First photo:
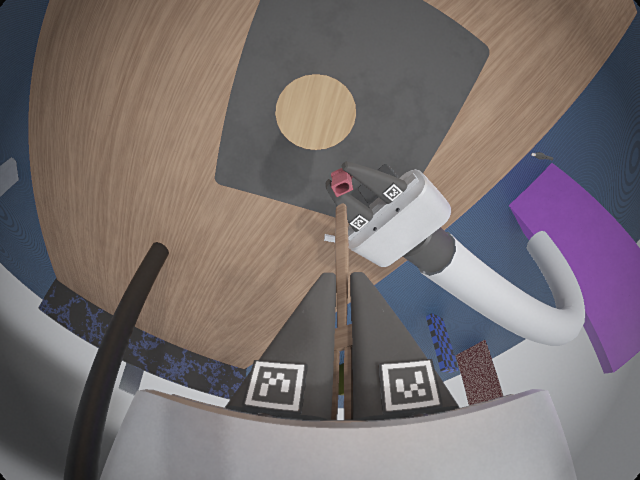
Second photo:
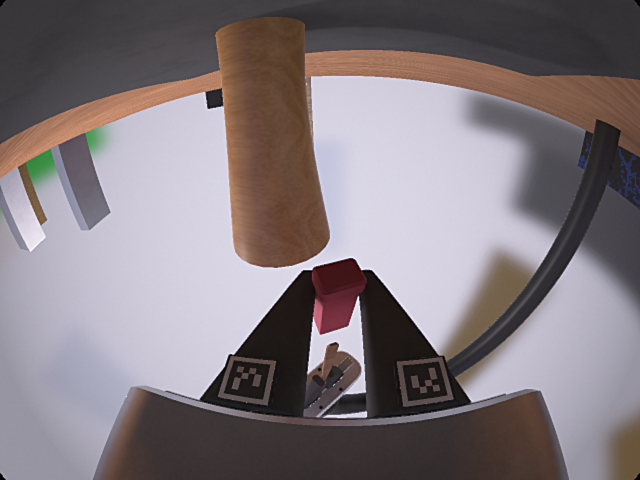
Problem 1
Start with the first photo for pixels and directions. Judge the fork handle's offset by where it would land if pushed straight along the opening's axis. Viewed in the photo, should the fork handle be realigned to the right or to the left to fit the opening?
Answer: Right
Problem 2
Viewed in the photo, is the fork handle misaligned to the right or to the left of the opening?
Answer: Left
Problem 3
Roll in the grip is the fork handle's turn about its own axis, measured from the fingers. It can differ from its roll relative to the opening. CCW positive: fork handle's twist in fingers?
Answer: +26°
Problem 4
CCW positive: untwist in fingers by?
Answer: -26°
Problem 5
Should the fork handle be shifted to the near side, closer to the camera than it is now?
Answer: Yes
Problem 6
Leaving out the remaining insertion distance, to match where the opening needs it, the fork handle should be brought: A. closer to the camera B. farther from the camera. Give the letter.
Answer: A
